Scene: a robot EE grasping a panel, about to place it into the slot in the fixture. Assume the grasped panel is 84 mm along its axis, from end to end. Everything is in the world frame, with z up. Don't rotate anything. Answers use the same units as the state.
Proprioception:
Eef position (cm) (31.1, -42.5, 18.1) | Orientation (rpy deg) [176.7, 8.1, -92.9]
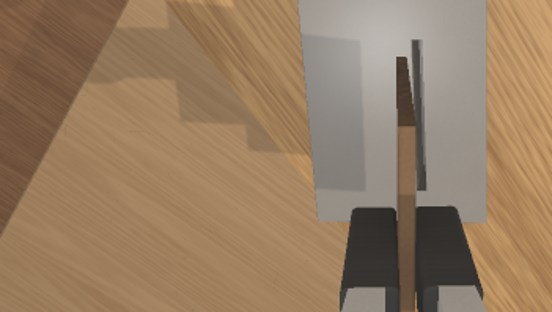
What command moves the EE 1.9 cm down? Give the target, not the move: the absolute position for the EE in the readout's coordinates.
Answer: (31.1, -42.5, 16.2)
